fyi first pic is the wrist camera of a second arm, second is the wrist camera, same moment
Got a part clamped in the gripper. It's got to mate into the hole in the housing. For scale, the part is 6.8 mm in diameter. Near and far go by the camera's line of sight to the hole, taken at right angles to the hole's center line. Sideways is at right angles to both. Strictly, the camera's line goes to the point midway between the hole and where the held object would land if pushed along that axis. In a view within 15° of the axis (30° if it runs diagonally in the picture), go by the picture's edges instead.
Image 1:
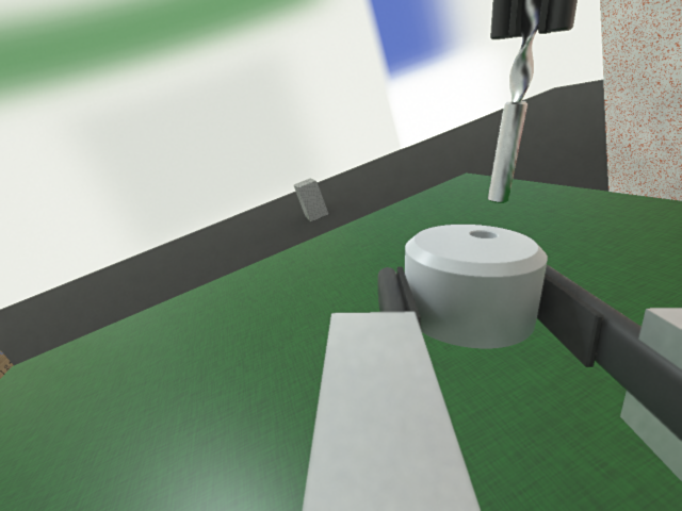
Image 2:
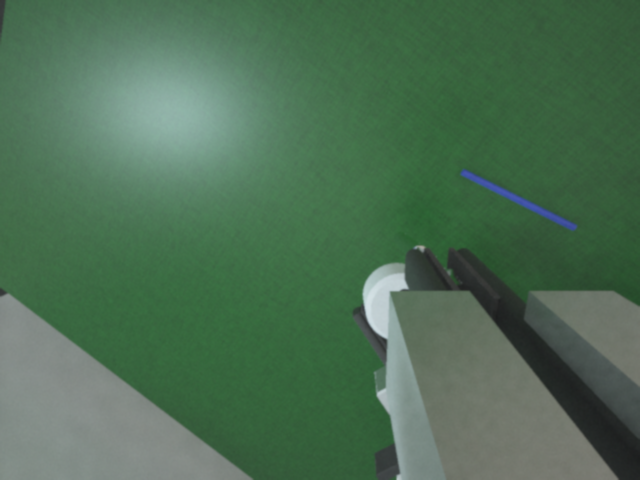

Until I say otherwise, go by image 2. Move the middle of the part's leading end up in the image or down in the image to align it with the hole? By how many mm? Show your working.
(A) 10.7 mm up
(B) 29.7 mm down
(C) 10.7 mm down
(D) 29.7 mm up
Leading end at (400, 238), hole at (404, 296)
Gap along the axis ≈ 3.2 mm
Pushed straight in, it lands at (399, 237)
Its miss has a component of 58.5 px up in the image
Scale that way ≈ 1.97 px/mm
Offset = 58.5 / 1.97 = 29.7 mm
Answer: B
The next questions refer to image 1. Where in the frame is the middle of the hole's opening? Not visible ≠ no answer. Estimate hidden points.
(483, 234)
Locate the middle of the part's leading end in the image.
(497, 201)
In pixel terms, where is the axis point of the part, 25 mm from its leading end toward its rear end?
(511, 126)
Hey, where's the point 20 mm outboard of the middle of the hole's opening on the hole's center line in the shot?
(491, 163)
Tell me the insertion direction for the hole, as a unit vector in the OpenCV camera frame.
[0.04, 0.93, 0.36]
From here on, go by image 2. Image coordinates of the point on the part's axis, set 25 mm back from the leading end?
(414, 250)
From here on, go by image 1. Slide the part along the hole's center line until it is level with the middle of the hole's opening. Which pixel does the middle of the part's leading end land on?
(496, 210)
